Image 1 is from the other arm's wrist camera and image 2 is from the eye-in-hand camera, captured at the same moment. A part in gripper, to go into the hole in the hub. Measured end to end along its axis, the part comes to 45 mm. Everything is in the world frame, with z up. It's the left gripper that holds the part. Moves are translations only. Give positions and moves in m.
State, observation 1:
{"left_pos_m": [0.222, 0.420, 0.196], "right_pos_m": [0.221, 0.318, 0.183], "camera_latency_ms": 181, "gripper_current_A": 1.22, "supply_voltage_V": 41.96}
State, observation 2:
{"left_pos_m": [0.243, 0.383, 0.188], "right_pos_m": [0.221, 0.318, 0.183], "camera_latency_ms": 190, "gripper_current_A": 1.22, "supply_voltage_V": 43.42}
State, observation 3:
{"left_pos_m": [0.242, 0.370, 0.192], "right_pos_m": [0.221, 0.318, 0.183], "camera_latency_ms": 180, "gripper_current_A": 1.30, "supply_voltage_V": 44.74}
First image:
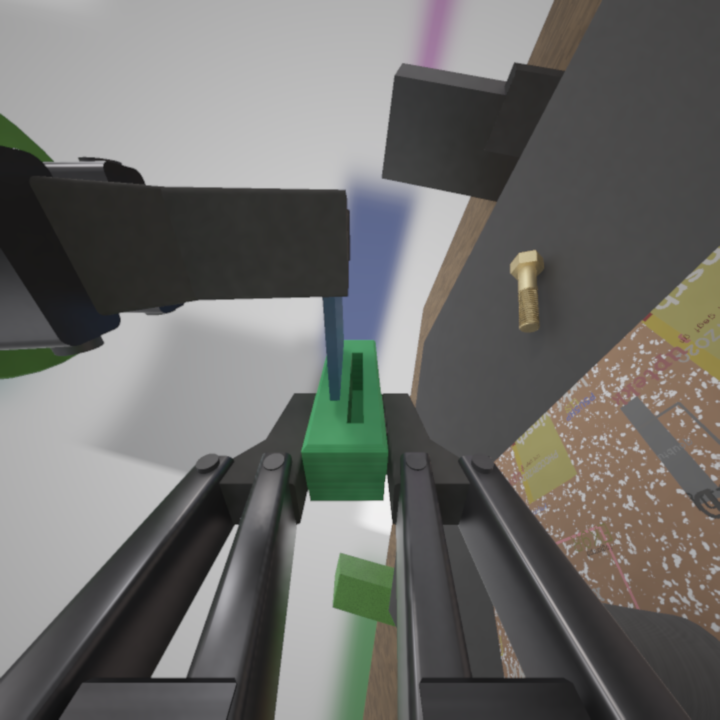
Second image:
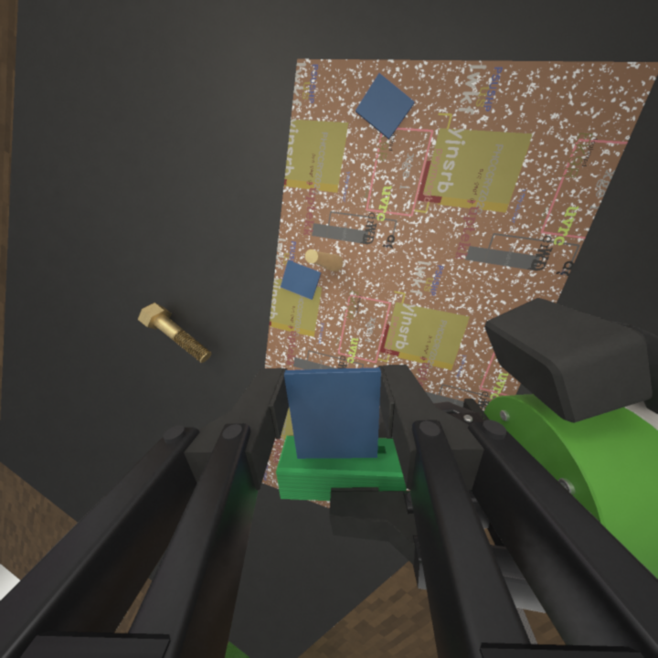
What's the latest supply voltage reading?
44.74 V
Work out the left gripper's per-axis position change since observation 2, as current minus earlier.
[-0.001, -0.013, 0.004]
